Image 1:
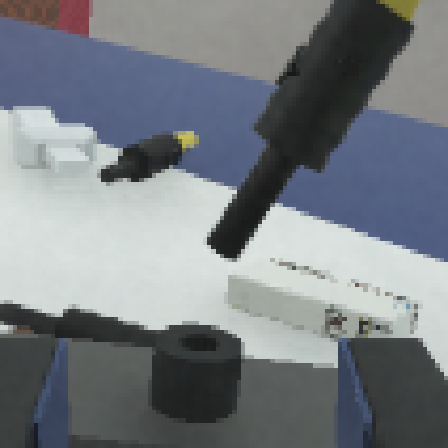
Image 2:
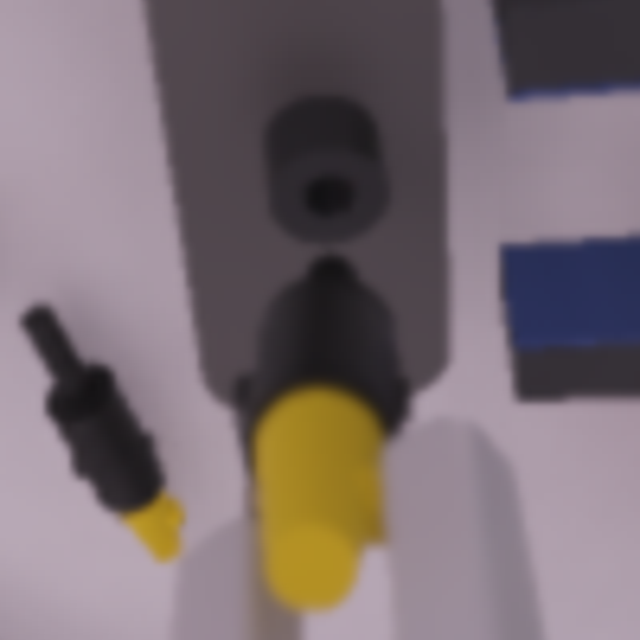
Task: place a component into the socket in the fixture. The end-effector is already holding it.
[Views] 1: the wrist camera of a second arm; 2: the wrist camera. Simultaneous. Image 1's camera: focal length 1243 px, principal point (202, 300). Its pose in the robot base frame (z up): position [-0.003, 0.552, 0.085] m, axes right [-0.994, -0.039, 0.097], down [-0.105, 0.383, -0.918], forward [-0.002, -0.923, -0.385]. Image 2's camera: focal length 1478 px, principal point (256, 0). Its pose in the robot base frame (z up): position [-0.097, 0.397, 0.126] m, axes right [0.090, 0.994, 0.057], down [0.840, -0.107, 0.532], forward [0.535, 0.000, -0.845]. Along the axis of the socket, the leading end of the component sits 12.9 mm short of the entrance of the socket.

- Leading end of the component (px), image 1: (220, 251)
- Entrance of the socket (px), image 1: (199, 342)
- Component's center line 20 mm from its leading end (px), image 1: (305, 120)
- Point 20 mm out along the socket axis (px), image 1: (214, 199)
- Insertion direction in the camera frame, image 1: [-0.10, 0.92, 0.38]
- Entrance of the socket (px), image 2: (329, 198)
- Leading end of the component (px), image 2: (332, 279)
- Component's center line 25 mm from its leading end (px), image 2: (325, 384)
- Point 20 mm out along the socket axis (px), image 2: (352, 349)
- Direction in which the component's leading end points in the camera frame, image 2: [0.07, -0.11, 0.99]
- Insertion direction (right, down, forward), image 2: [-0.06, -0.53, 0.85]
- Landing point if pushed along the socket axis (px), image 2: (318, 187)
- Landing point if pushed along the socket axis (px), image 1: (210, 340)
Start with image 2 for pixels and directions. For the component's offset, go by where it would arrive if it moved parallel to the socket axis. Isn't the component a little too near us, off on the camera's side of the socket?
Yes
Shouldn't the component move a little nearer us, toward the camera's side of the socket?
No
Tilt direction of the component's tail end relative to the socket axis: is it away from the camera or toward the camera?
Toward
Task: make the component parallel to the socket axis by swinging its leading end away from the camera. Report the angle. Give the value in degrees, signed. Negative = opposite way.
-26.4
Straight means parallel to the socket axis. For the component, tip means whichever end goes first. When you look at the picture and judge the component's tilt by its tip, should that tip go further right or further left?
The tip should go further left.
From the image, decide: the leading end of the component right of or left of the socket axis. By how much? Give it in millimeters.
0.9 mm left
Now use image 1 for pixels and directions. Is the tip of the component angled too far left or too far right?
Too far left
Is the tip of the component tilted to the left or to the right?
The tip is tilted to the left.
